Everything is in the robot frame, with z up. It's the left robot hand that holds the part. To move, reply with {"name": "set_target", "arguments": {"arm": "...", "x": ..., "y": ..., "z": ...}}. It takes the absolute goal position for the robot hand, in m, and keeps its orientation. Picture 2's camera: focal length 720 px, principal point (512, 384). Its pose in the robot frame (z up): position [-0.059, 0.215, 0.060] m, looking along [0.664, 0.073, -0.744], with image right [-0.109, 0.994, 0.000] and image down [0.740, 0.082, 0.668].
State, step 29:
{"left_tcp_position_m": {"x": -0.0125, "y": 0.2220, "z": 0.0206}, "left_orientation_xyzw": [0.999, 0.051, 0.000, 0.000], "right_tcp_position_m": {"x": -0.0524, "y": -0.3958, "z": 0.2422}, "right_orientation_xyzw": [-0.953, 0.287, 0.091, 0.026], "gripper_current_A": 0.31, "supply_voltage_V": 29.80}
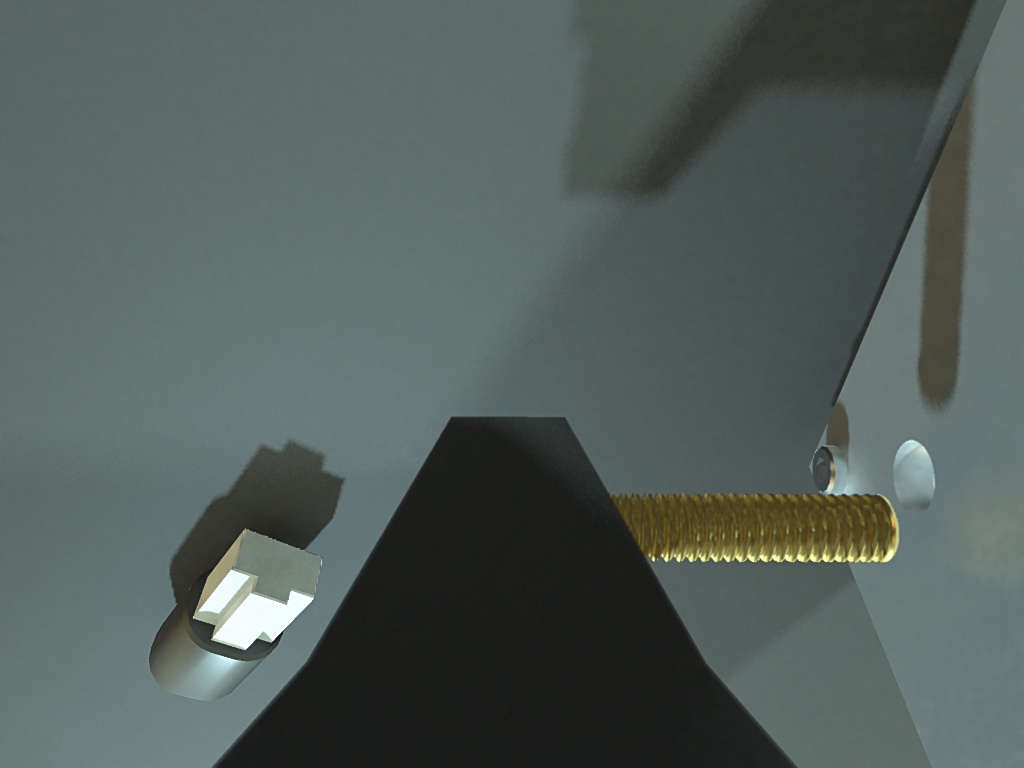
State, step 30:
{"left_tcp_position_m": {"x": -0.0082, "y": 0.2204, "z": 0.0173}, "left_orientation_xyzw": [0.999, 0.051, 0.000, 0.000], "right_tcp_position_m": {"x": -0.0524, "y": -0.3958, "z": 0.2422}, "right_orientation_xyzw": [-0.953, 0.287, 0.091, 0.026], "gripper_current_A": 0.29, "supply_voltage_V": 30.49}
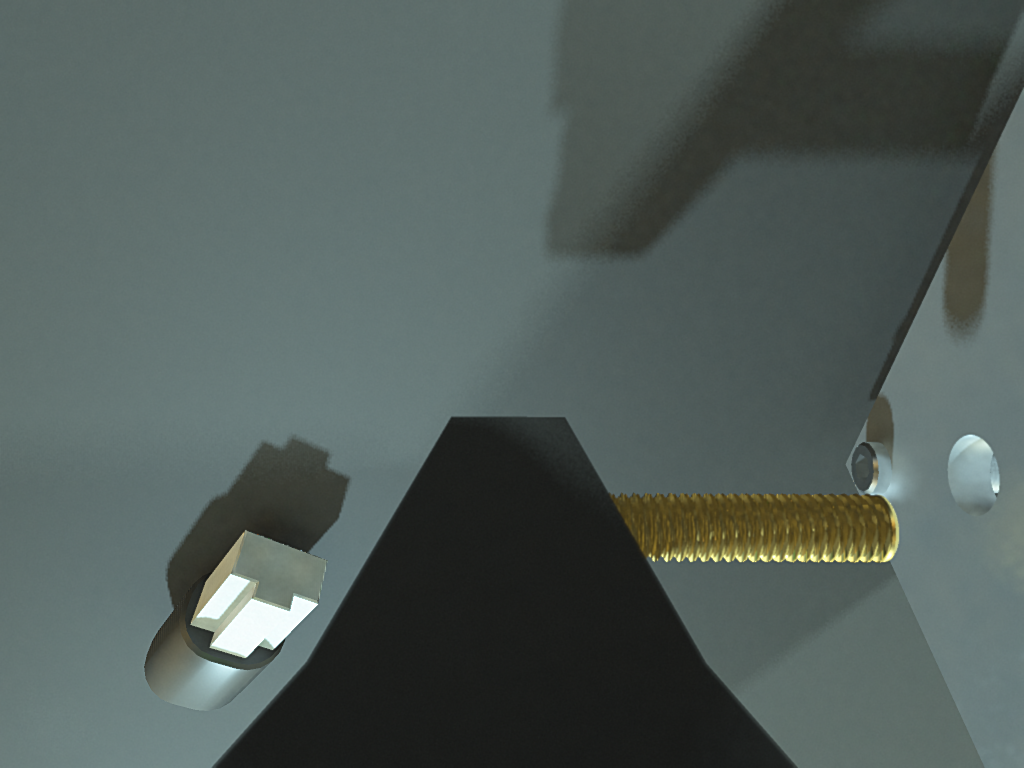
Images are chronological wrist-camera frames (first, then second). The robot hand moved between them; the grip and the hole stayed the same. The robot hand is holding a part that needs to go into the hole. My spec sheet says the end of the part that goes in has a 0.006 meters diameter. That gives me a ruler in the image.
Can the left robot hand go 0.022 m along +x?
{"name": "set_target", "arguments": {"arm": "left", "x": 0.0138, "y": 0.2204, "z": 0.0173}}
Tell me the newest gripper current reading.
0.29 A
